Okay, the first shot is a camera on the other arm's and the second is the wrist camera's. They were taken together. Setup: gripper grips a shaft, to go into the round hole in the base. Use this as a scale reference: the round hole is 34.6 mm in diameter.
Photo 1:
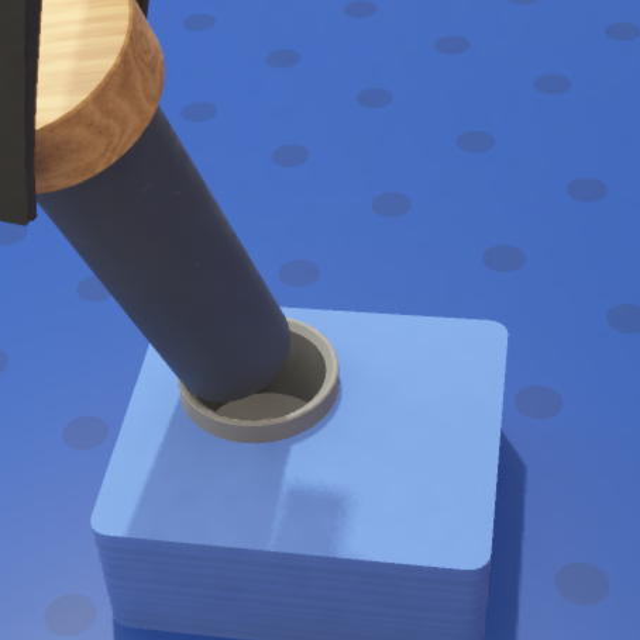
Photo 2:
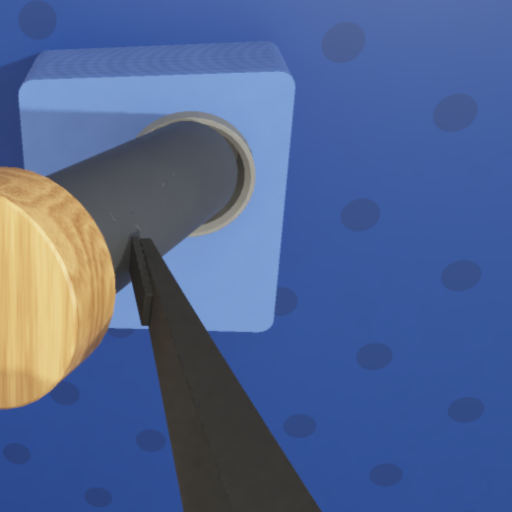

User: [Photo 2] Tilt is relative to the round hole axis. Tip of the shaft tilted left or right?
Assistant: Right
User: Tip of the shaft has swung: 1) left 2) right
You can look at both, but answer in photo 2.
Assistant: 2
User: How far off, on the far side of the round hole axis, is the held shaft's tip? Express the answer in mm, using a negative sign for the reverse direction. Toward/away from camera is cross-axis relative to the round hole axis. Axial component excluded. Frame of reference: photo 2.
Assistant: -5.6
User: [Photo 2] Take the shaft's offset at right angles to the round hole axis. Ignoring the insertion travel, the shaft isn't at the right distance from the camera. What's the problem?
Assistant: It's too close to the camera.
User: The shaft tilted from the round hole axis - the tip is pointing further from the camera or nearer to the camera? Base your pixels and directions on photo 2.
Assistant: Further
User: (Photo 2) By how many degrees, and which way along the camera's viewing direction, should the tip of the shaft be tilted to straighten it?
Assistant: 13° toward the camera
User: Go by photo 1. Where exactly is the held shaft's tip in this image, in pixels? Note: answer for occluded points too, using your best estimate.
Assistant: (233, 350)
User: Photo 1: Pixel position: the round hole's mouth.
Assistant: (257, 367)
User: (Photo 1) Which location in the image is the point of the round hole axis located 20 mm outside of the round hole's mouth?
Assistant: (251, 307)
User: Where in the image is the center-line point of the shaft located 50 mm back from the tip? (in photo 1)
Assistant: (162, 246)
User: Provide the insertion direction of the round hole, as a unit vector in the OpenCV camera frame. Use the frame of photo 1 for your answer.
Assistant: [0.08, 0.70, 0.71]
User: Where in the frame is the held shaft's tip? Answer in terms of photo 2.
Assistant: (189, 170)
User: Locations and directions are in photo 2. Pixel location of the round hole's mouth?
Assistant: (188, 180)
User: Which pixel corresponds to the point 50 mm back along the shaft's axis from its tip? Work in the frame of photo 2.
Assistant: (124, 209)
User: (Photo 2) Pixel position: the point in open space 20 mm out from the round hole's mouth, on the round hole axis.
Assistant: (189, 207)
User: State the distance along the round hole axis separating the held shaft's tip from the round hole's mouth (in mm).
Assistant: 5.3 mm
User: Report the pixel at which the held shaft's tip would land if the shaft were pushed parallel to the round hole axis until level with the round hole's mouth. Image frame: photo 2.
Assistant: (188, 163)
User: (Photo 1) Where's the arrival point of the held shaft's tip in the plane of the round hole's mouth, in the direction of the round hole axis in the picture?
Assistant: (235, 365)
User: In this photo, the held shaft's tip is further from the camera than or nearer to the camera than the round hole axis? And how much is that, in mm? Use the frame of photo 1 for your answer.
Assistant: Further, 1.4 mm
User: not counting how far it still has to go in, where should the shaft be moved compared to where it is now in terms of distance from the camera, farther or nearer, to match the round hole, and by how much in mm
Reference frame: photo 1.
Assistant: nearer, 1.4 mm
